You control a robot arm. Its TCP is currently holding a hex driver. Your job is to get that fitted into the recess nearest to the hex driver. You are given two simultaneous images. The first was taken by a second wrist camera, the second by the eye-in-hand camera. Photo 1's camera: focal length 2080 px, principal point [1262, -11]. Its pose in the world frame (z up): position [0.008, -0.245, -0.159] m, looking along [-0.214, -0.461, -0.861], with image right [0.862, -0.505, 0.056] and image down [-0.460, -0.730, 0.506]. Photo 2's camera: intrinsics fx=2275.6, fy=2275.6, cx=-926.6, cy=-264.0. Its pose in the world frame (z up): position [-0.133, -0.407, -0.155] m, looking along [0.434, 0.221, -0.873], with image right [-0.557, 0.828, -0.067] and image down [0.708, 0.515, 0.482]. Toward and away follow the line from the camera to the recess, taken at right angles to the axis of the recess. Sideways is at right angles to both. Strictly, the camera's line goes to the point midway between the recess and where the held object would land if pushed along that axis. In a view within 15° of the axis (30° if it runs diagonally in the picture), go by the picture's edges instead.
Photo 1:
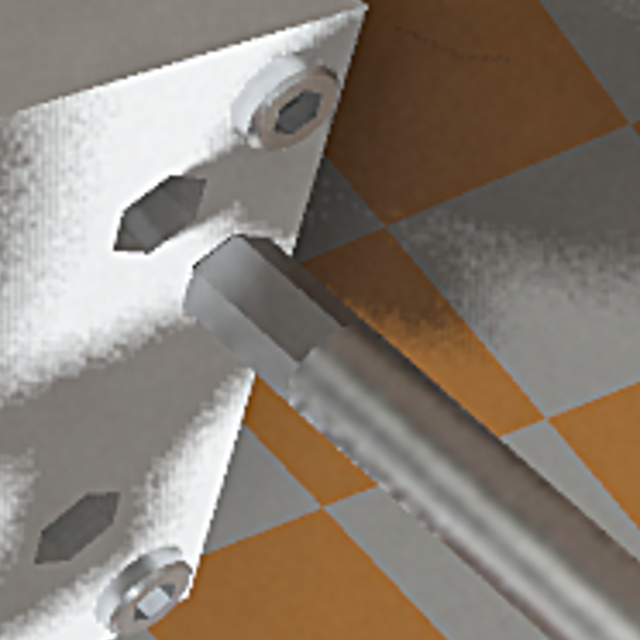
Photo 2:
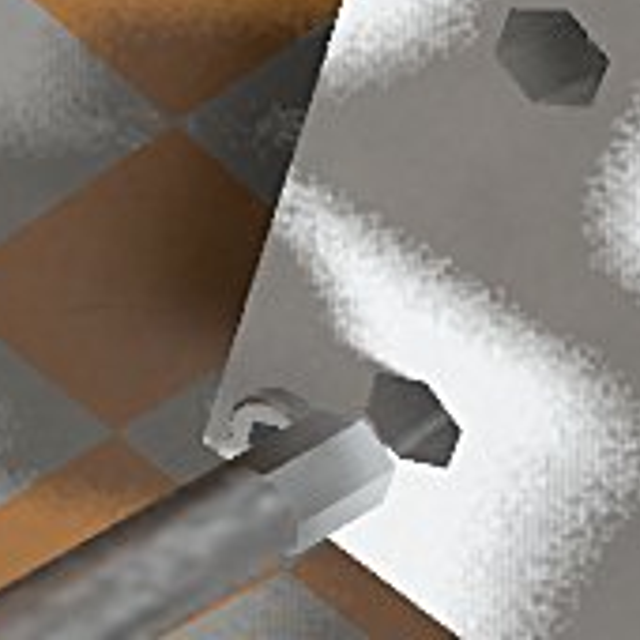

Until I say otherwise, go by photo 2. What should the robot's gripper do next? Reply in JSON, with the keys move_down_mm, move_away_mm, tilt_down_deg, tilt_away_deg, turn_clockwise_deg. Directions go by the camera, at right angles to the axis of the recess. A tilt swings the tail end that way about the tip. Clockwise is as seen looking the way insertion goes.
{"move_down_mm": 0.0, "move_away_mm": -0.1, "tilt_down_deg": 0, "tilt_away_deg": 0, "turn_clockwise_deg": 0}
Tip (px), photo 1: [222, 267]
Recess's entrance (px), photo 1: [160, 214]
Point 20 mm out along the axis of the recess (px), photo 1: [377, 409]
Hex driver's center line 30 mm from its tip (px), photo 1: [563, 571]
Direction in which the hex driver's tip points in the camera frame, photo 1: [-0.79, -0.56, 0.25]
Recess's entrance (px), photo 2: [412, 420]
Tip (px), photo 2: [354, 453]
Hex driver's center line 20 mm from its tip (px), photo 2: [140, 577]
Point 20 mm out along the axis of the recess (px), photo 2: [205, 540]
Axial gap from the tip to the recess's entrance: 5.7 mm
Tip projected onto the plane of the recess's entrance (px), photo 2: [411, 420]
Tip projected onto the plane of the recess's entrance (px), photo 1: [161, 213]
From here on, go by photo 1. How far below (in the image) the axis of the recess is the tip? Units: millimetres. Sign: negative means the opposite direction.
-0.1
